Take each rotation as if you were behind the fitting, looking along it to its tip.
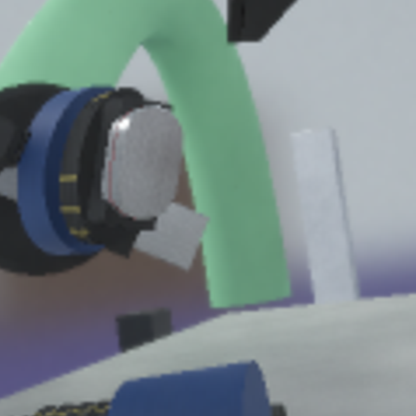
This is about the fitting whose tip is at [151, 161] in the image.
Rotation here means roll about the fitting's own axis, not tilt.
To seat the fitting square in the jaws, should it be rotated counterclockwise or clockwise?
counterclockwise
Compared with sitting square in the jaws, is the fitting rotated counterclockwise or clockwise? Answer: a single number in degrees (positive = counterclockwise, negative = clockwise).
-13.5
